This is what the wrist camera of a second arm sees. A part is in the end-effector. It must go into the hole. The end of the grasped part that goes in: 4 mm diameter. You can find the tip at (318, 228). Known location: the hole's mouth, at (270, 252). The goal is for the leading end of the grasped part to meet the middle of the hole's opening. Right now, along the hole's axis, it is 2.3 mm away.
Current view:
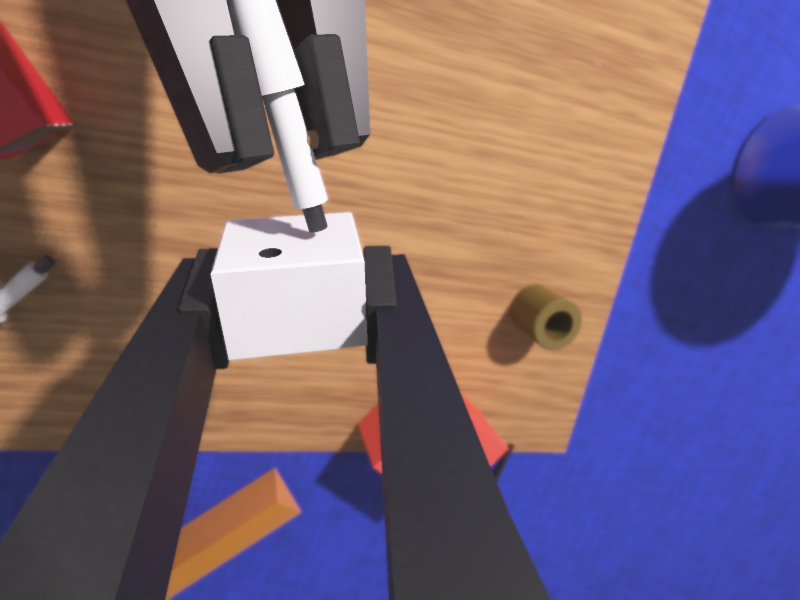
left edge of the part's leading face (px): (308, 231)
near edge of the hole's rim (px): (270, 257)
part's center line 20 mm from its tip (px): (288, 127)
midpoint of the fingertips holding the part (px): (286, 159)
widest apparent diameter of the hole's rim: 23 px
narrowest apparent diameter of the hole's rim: 9 px
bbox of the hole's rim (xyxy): [258, 248, 281, 257]
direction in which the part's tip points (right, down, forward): [0.21, 0.87, 0.44]
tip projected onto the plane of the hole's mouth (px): (319, 239)

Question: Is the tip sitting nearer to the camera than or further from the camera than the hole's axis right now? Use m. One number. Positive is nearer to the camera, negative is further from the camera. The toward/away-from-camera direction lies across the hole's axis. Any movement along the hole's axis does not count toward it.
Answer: -0.0043

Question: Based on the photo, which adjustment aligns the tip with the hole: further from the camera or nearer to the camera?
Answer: nearer

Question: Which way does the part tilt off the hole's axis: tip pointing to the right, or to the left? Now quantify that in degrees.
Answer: 11 degrees right

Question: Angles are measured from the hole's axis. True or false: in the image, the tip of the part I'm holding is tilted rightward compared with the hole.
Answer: True

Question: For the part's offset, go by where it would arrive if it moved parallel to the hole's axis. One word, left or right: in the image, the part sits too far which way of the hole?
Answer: right

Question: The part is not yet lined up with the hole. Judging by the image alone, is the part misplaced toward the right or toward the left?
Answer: Toward the right

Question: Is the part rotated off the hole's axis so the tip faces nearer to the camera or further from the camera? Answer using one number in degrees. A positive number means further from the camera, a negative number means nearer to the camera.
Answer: -7

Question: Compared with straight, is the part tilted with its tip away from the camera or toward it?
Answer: It's tilted with its tip toward the camera.
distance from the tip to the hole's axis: 0.0107 m
